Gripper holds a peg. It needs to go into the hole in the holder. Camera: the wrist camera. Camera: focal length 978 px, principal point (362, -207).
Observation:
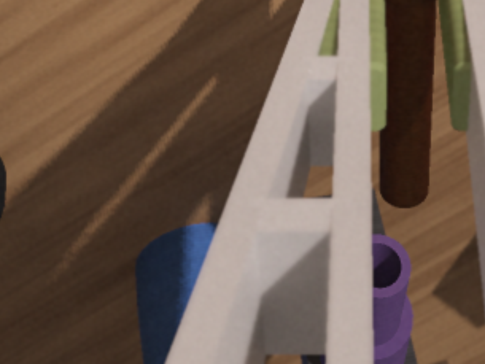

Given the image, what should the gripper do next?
Tilt the peg's tail end 6° to the right and 7° nearer to the camera, pivoting on its tip. Shift the peg 2 mm to the left and 1 mm further from the camera. Then slide it straight in.
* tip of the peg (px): (403, 187)
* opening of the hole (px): (378, 265)
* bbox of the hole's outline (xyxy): [355, 243, 401, 288]
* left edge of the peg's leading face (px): (379, 184)
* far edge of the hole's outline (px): (382, 243)
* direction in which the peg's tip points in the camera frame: [0.00, 0.89, 0.45]
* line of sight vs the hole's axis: 30°
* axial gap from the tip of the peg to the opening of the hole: 22 mm
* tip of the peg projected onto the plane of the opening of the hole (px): (387, 273)
